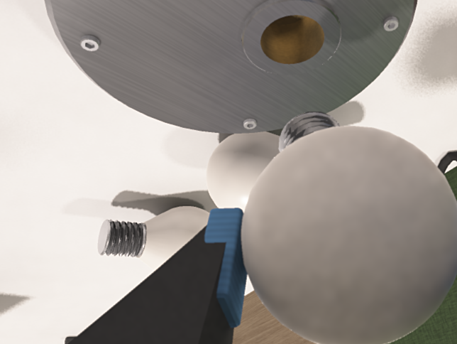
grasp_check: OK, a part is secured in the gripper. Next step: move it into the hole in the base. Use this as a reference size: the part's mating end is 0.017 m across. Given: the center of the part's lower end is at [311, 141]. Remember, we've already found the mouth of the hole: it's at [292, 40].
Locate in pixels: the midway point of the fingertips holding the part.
[350, 221]
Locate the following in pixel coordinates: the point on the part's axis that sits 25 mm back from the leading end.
[333, 192]
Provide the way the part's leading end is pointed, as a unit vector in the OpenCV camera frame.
[-0.24, -0.48, 0.84]
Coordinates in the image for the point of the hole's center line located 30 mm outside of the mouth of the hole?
[311, 125]
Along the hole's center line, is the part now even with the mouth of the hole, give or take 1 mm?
No
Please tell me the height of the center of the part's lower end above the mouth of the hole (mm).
33.3
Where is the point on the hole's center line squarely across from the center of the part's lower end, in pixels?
[313, 136]
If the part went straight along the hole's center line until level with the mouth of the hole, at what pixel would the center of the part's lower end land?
[291, 46]
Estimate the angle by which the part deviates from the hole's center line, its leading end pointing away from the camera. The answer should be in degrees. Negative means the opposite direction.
+29
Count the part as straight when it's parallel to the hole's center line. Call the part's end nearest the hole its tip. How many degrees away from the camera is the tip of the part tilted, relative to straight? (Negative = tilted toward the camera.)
29°
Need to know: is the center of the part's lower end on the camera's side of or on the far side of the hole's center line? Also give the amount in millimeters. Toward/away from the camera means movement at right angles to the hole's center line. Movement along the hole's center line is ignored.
2.0 mm to the far side
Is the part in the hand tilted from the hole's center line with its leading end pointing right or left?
Left
